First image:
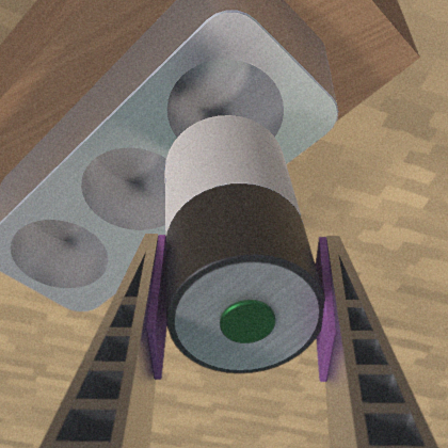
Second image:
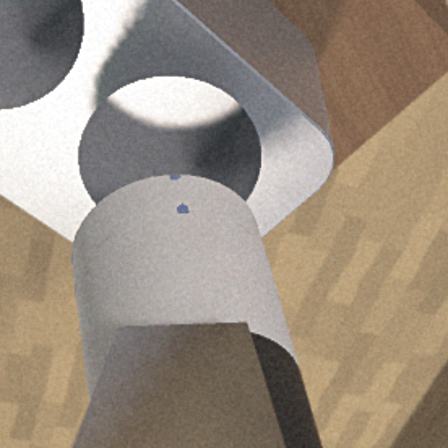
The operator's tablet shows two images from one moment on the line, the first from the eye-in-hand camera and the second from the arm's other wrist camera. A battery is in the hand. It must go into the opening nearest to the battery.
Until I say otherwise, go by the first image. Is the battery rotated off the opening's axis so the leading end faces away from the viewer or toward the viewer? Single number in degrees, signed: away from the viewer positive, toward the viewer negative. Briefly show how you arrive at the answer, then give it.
Leading end at x=225, y=170
50 mm back along its center line: x=242, y=285
If it were straight, that would be at x=224, y=307
The difference has a component of 19.8 px toward the viewer
At about 3.02 px/mm, that's 19.8 / 3.02 = 6.6 mm
Its tail end leans asin(6.6 / 50) = 8° that way, so its leading end points away from the viewer
So: 8

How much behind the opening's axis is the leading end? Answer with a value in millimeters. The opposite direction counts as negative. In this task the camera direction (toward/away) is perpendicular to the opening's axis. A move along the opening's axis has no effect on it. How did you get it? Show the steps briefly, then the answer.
The first image: leading end at x=225, y=170, opening at x=225, y=113
The second image: leading end at x=165, y=251, opening at x=169, y=162
Let g be the gap along the axis, d the offset away from the first image's camera, and s the offset to the right in the first image
s ≈ -0.1 mm
In the first image it looks 15.3 mm out along the axis: 0.54 g + 0.84 d = 15.3
In the second image it looks -1.0 mm across the axis (right is positive): -1.0 d + 0.04 s = -1.0
Solving: g = 26.8 mm, d = 1.0 mm
So: 1.0

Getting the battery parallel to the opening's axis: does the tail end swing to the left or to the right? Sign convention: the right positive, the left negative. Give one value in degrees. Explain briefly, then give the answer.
Leading end at x=225, y=170
50 mm back along its center line: x=242, y=285
If it were straight, that would be at x=224, y=307
The difference has a component of 17.1 px to the right
At about 4.52 px/mm, that's 17.1 / 4.52 = 3.8 mm
Its tail end leans asin(3.8 / 50) = 4° that way, so its leading end points to the left
So: -4

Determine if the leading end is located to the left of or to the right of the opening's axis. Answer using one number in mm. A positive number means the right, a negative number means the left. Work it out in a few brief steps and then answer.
Leading end at x=225, y=170, opening at x=225, y=113
Gap along the axis ≈ 26.7 mm
Pushed straight in, it lands at x=225, y=115
Its miss has a component of 0.4 px to the left
Scale that way ≈ 3.31 px/mm
Offset = 0.4 / 3.31 = 0.1 mm
So: -0.1
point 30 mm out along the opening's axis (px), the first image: x=225, y=174
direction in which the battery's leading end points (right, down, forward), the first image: [-0.09, -0.63, 0.77]
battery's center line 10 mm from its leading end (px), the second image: x=174, y=291
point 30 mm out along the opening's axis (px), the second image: x=171, y=263
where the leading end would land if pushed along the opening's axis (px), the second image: x=164, y=162

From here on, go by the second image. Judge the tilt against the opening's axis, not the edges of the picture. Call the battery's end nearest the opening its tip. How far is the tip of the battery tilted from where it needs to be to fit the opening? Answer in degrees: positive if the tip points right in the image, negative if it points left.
-8°

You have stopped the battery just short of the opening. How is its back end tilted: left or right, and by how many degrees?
Right, 8°
